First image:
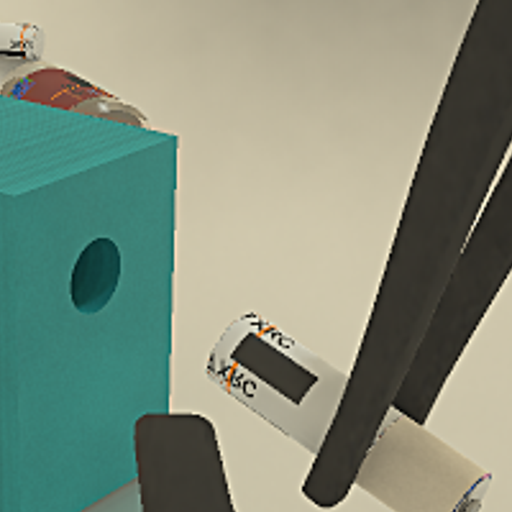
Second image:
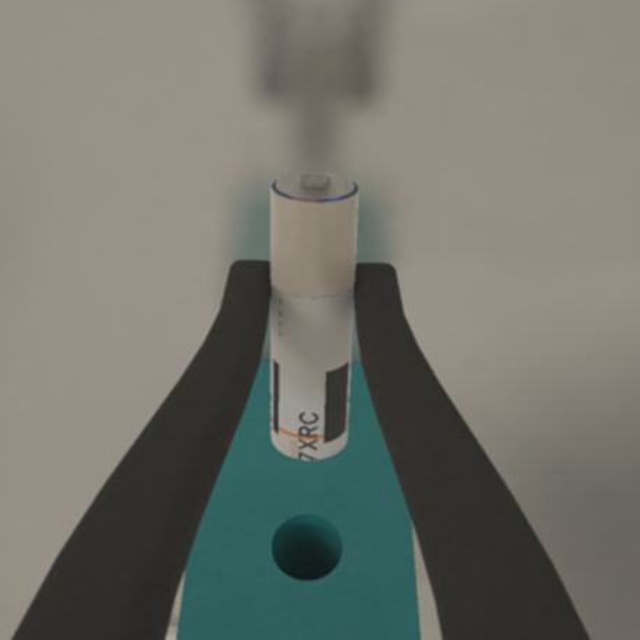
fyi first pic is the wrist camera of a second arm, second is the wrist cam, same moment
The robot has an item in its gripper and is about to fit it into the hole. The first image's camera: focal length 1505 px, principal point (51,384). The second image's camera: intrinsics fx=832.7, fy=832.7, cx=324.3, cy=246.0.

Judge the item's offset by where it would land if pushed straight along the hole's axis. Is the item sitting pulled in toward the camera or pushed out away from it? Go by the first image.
Pushed out away from the camera, 2.5 mm.
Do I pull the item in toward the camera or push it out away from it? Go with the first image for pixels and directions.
Pull it in toward the camera, 2.5 mm.
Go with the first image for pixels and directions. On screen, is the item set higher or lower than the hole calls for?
lower
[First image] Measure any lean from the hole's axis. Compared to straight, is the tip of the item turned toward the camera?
Yes
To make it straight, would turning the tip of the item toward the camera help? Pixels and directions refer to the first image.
No
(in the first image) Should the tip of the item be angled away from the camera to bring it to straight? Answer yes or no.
yes
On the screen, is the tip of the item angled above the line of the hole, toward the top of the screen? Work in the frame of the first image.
Yes
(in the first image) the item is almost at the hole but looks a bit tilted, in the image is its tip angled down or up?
its tip is angled up.
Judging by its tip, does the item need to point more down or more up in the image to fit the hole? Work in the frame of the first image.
down
